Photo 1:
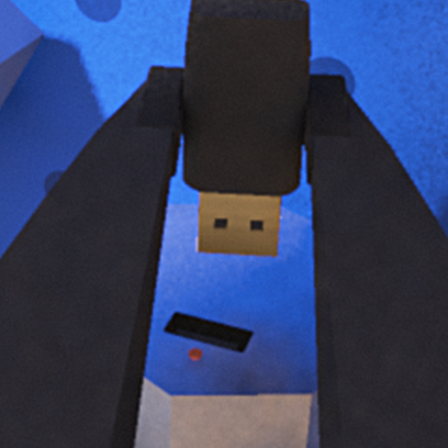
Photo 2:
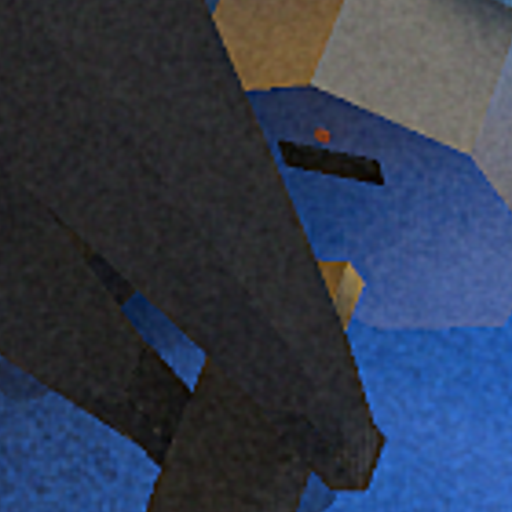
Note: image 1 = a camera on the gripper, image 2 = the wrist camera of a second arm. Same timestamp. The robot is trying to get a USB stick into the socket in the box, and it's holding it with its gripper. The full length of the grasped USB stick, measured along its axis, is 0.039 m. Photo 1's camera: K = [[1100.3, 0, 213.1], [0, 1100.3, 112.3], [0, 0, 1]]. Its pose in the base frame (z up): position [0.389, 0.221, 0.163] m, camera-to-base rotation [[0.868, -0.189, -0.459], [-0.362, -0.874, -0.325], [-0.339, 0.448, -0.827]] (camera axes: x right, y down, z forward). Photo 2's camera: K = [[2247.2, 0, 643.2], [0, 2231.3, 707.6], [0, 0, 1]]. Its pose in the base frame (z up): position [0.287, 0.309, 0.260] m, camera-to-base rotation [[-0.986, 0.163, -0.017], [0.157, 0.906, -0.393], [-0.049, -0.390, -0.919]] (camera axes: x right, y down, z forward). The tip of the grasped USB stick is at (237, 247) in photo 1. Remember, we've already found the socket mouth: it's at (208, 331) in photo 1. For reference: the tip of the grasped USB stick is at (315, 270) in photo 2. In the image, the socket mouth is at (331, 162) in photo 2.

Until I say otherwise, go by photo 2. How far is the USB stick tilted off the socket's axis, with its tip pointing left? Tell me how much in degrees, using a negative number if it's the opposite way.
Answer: 0
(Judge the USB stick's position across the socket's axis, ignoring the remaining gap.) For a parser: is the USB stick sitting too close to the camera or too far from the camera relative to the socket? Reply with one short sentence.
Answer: It is too far from the camera.
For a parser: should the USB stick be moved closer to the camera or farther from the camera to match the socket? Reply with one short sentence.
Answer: It should be moved closer to the camera.
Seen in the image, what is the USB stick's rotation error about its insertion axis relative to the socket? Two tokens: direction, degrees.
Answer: anticlockwise 17
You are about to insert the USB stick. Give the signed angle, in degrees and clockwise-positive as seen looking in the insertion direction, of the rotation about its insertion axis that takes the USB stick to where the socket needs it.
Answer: +17°
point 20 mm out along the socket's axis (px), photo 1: (212, 219)
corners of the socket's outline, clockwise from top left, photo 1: (174, 310), (254, 331), (243, 353), (161, 331)
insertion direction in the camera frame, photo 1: [-0.03, 0.87, 0.49]
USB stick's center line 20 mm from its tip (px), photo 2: (260, 409)
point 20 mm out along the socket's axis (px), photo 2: (275, 302)
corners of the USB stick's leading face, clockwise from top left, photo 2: (264, 257), (349, 259), (365, 282), (281, 280)
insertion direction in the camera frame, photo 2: [0.27, -0.89, 0.36]
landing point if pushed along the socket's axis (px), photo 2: (338, 210)
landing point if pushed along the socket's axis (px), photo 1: (235, 294)
